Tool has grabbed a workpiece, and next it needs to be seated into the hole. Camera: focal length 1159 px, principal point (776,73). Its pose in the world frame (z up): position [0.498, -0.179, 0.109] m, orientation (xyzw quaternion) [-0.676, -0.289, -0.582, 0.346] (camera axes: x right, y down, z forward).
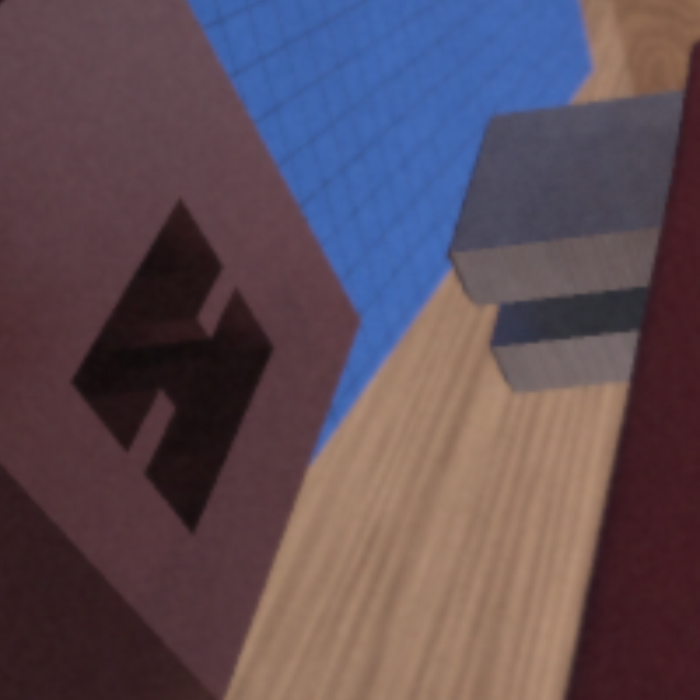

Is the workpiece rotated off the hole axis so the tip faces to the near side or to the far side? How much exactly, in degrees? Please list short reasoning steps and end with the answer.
Tip at (494,253)
10 mm back along its center line: (585,241)
If it were straight, that would be at (585,241)
The difference has a component of 0.0 px to the far side
At about 2.47 px/mm, that's 0.0 / 2.47 = 0.0 mm
Its rear end leans asin(0.0 / 10) = 0° that way
=> 0°
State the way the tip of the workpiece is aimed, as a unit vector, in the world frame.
[0.00, 0.00, -1.00]
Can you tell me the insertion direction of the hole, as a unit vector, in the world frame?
[0.00, 0.00, -1.00]
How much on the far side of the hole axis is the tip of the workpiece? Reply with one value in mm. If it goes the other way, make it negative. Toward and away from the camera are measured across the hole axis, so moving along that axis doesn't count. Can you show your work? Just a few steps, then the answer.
Tip at (494,253), hole at (186,362)
Gap along the axis ≈ 30.6 mm
Pushed straight in, it lands at (224,286)
Its miss has a component of 41.2 px to the far side
Scale that way ≈ 5.57 px/mm
Offset = 41.2 / 5.57 = 7.4 mm
=> 7.4
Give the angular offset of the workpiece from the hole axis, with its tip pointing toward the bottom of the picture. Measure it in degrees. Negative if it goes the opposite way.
0
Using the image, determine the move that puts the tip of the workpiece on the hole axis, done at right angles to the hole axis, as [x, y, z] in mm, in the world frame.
[0.0, -10.5, 0.0]
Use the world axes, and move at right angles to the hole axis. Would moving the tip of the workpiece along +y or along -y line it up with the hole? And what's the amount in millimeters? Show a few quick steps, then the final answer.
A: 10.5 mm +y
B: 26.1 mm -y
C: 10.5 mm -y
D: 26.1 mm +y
Move toward the bottom of the picture ≈ 7.4 mm, along [0.71, -0.71, 0.00]
Move to the far side ≈ -7.4 mm, along [0.71, 0.71, 0.00]
y: 7.4 × -0.71 + -7.4 × 0.71 = -10.5 mm
=> C
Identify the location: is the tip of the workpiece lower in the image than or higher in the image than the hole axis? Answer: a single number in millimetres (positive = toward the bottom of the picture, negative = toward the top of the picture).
-7.4
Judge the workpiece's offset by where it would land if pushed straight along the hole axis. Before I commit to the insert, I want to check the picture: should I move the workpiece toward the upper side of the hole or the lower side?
Move it toward the lower side in the picture.
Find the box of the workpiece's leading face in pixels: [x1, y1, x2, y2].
[447, 141, 532, 367]
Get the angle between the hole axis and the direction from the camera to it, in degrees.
57
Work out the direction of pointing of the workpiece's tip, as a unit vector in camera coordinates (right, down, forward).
[-0.99, 0.13, 0.08]
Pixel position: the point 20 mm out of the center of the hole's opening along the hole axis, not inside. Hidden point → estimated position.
(373,340)
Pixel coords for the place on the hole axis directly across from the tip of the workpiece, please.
(475,328)
